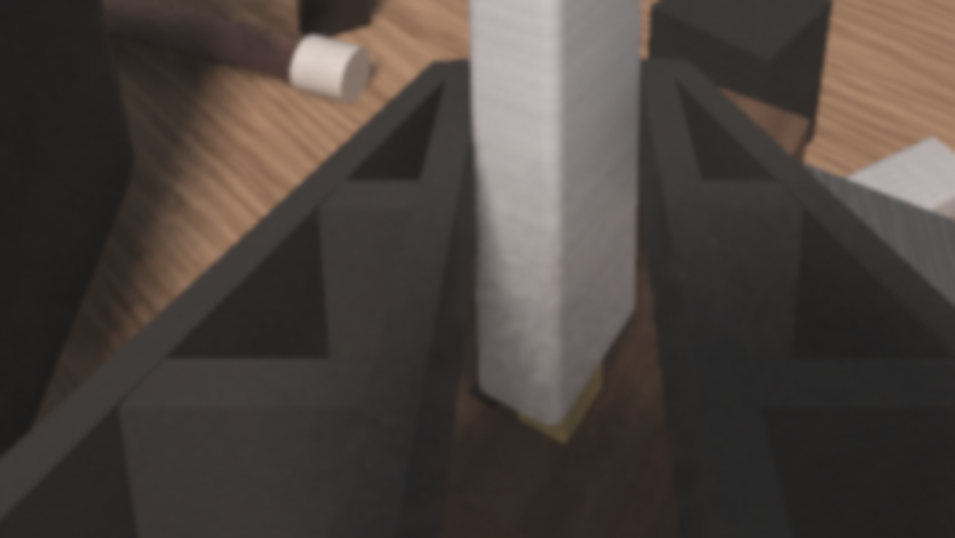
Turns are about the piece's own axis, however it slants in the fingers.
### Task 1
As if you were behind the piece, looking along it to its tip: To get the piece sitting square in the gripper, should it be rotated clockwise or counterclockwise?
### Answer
counterclockwise

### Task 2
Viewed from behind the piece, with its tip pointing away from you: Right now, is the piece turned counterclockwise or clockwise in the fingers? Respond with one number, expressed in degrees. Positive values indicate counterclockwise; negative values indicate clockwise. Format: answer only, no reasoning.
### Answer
-30
